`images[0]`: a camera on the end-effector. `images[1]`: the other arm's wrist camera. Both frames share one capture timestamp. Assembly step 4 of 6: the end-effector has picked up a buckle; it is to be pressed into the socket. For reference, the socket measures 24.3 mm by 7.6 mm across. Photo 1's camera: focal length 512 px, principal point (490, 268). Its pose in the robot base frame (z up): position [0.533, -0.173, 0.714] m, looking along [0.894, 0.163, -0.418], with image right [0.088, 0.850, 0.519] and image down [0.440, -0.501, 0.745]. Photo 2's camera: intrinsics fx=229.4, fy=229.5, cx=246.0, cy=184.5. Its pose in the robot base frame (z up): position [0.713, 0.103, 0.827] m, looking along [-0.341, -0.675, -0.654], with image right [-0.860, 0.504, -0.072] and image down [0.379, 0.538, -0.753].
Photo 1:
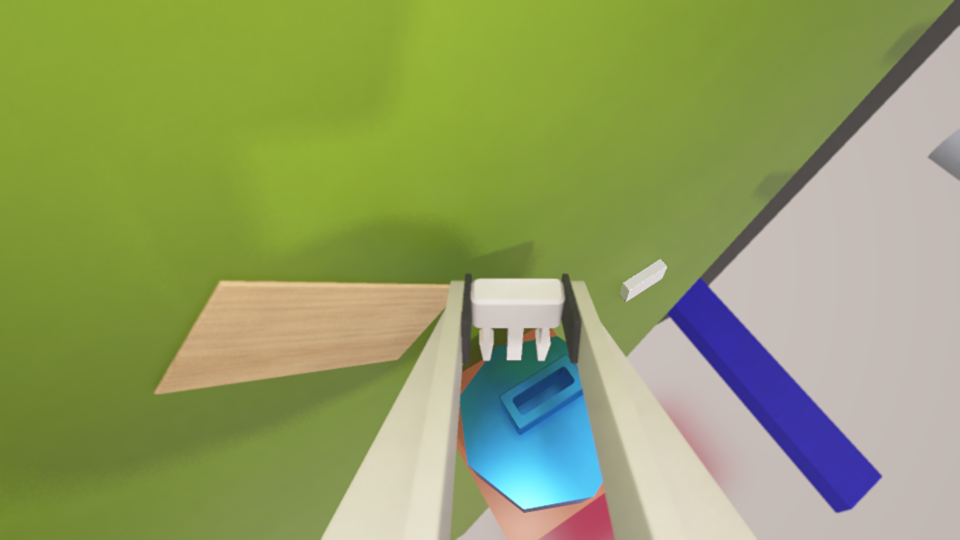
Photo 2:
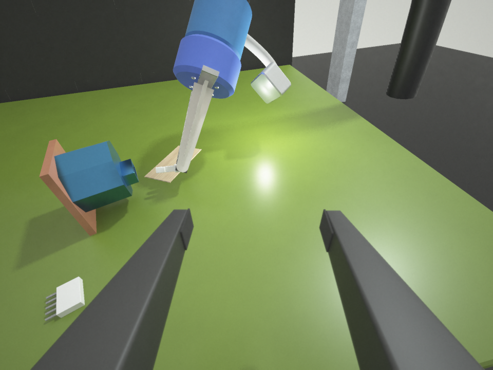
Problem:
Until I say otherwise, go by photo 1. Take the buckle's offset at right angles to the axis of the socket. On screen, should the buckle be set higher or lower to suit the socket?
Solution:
lower

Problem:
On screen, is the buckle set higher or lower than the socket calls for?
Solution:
higher

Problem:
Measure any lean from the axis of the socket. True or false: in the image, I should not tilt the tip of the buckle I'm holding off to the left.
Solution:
True

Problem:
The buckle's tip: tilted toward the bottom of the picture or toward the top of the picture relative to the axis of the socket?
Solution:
Down

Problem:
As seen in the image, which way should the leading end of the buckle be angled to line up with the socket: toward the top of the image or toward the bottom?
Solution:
top

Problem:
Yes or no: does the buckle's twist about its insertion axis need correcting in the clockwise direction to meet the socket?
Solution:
No

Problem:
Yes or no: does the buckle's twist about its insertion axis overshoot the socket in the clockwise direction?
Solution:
Yes
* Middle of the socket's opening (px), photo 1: (543, 390)
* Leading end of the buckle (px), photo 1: (513, 352)
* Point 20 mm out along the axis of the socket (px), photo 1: (545, 376)
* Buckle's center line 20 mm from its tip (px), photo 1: (515, 318)
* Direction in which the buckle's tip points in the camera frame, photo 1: [0.00, 0.65, 0.76]
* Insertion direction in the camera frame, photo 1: [0.06, 0.46, 0.89]
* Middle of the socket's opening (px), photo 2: (134, 170)
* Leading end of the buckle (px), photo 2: (156, 170)
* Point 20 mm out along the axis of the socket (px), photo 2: (152, 164)
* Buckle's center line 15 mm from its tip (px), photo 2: (169, 168)
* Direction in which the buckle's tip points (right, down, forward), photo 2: [-0.94, 0.13, -0.30]
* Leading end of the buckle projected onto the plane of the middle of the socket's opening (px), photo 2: (138, 176)
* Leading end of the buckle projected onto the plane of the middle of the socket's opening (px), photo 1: (514, 369)

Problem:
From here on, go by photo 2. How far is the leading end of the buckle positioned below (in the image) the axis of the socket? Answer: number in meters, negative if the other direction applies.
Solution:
0.0081

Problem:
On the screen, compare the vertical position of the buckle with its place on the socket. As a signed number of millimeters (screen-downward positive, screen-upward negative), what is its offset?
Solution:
+8.1 mm

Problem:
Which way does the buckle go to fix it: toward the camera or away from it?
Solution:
Toward the camera, 10.8 mm.

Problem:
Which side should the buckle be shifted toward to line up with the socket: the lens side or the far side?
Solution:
the lens side

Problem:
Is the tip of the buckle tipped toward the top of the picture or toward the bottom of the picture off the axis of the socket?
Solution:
Up

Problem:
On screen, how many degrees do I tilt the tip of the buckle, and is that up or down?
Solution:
13°, down
